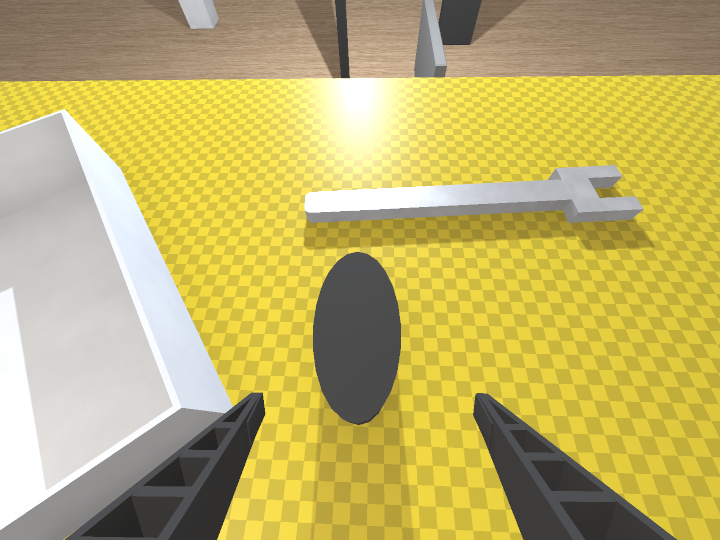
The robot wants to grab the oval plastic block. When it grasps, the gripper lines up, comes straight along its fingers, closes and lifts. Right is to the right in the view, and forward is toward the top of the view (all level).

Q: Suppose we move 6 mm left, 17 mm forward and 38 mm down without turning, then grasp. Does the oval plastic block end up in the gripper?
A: Yes

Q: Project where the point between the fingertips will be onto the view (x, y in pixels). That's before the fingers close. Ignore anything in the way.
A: [355, 374]

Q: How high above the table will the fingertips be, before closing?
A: 37 mm

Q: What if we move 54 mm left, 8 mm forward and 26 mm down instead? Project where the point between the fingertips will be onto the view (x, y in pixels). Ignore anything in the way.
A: [254, 390]

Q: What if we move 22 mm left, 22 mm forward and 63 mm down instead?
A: [330, 373]

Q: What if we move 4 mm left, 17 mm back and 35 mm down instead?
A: [359, 451]

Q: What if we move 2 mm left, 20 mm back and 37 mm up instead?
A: [359, 482]

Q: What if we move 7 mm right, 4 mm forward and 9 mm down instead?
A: [384, 395]

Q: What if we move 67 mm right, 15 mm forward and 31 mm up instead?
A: [580, 343]

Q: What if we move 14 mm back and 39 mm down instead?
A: [368, 442]
